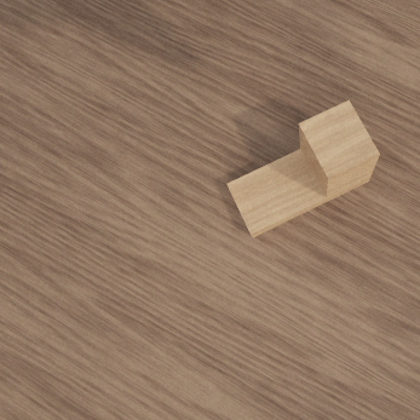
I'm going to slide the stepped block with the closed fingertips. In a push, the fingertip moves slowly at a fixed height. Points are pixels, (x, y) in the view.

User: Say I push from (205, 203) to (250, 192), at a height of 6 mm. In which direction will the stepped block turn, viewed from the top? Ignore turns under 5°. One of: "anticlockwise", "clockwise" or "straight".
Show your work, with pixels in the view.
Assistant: In the view, it goes mostly right.
The center of mass is at (319, 165). Projected to the push's height, it's at (319, 173).
The push's line passes through the center of mass.
Pushing right, through the center of mass, slides it with almost no turn.
Answer: straight
